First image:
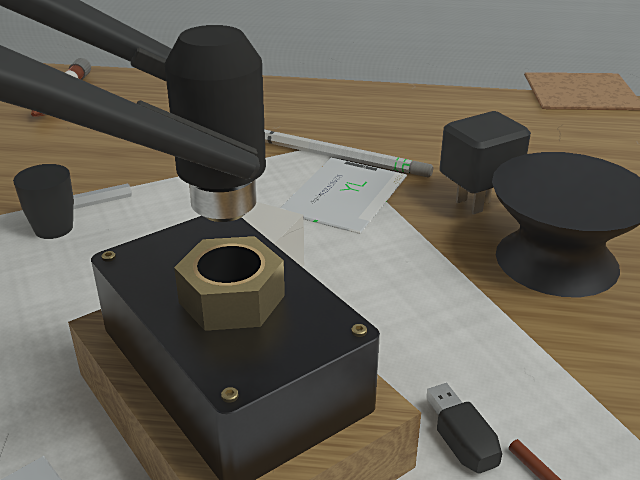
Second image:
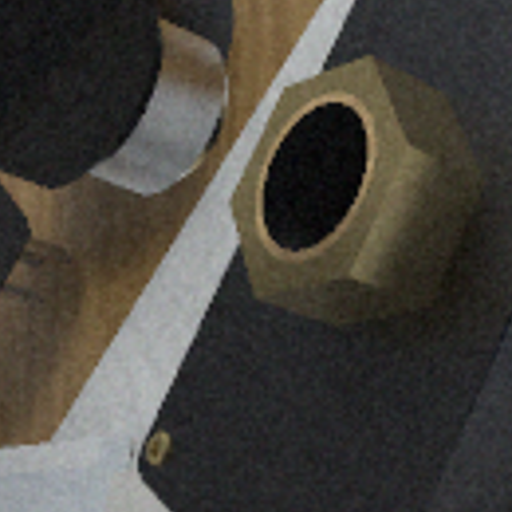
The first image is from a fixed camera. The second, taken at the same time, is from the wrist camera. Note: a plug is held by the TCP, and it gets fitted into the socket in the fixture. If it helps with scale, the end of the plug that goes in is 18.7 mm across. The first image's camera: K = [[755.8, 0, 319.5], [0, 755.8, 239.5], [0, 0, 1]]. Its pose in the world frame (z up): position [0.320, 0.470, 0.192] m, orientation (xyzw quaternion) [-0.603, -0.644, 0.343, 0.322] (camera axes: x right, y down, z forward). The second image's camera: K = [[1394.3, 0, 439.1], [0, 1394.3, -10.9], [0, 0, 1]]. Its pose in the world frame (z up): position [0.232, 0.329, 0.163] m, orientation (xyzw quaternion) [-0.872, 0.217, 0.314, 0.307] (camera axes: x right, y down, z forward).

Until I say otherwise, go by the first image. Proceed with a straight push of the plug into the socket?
Yes. It's lined up and straight, so guide it straight in.

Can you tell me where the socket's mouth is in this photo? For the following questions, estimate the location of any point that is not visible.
(229, 263)

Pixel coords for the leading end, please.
(224, 209)

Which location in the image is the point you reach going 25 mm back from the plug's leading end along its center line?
(218, 130)

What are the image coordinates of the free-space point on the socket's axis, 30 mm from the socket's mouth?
(222, 176)

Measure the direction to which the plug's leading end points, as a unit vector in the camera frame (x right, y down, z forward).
[-0.01, 0.83, 0.56]

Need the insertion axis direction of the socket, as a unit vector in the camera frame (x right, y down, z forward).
[0.00, 0.83, 0.56]

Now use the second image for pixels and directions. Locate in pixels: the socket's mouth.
(313, 175)

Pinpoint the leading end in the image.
(191, 123)

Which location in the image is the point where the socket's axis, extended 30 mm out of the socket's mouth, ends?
(112, 88)

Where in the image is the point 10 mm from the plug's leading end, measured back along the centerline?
(119, 92)

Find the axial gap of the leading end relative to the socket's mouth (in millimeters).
19 mm

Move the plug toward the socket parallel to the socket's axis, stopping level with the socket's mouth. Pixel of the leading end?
(313, 176)

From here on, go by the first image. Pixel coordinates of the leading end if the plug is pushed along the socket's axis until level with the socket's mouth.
(228, 263)
